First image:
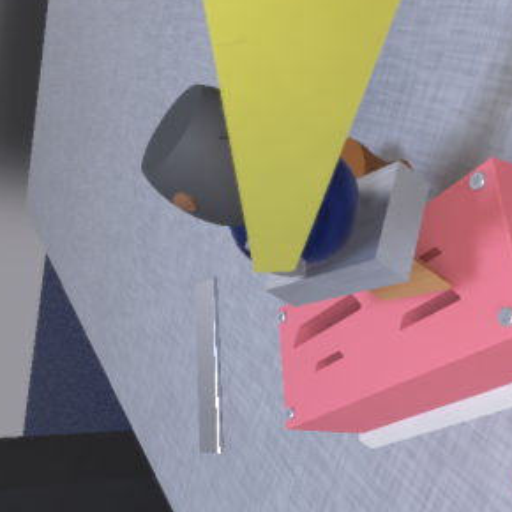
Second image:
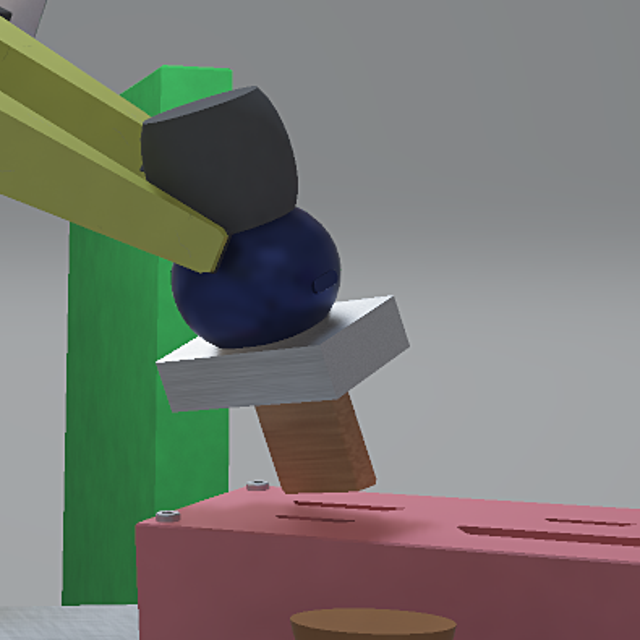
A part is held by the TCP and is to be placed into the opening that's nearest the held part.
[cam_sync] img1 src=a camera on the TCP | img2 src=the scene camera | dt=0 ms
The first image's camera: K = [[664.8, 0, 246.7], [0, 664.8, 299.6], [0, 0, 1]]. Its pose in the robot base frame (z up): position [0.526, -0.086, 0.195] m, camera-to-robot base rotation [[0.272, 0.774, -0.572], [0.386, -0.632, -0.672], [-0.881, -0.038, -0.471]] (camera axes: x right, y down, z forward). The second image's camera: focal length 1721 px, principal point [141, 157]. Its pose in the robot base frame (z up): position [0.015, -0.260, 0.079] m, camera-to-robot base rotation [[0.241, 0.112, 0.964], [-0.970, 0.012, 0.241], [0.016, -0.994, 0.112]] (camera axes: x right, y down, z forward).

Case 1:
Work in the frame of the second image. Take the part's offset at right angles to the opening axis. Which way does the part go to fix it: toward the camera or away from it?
Away from the camera, 4 mm.
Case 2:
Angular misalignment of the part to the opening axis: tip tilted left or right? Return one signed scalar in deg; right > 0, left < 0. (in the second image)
15
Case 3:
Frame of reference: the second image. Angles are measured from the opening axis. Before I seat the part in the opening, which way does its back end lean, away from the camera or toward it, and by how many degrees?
Toward the camera, by 10 degrees.
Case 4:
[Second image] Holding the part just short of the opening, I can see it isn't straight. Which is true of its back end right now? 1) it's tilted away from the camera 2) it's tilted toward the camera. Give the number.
2
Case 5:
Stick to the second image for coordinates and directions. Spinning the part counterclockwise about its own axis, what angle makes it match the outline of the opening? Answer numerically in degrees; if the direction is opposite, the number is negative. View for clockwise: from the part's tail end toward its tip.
11
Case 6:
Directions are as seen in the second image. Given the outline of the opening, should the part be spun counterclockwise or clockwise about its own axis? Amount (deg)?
counterclockwise, 11°
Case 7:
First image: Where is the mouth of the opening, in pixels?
[427, 308]
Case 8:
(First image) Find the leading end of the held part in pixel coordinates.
[418, 289]
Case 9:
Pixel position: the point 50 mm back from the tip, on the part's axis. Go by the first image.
[300, 213]
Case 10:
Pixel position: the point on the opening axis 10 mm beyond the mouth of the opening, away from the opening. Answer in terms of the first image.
[402, 304]
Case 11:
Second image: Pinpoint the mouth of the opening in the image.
[344, 506]
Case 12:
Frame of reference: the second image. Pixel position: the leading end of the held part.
[325, 489]
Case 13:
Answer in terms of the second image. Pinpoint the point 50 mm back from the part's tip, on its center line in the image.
[259, 287]
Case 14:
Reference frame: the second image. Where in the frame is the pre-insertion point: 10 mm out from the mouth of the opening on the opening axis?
[343, 463]
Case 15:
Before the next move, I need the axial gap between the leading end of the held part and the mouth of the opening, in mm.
5 mm
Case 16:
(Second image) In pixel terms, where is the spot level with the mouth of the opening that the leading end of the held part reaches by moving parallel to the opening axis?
[326, 509]
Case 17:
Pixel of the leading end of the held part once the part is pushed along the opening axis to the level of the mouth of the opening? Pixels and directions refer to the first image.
[429, 291]
